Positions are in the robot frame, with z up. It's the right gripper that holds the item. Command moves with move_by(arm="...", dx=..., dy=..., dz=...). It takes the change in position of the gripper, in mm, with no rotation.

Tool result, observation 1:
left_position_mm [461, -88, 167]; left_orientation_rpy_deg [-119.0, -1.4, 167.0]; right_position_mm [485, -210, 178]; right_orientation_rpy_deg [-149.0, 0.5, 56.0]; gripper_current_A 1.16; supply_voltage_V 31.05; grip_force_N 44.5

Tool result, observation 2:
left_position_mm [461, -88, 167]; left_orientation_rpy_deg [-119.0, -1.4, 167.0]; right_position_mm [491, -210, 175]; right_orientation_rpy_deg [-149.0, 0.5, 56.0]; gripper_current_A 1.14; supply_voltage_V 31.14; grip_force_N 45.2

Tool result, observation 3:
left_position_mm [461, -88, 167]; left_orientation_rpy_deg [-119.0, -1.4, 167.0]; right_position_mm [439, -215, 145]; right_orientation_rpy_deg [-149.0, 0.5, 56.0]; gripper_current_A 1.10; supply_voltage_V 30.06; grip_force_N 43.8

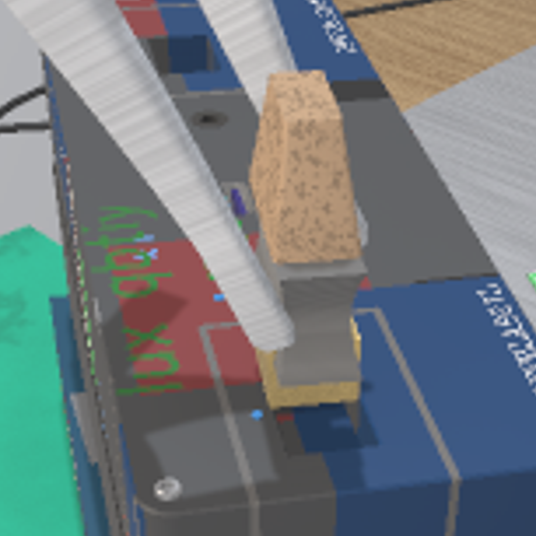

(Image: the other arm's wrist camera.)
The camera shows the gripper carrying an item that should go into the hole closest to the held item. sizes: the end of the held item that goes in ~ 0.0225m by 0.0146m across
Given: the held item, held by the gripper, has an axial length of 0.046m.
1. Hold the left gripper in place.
move_by(arm="left", dx=0, dy=0, dz=0)
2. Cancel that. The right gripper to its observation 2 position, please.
move_by(arm="right", dx=52, dy=5, dz=30)
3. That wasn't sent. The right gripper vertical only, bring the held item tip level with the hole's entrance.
move_by(arm="right", dx=0, dy=0, dz=-7)
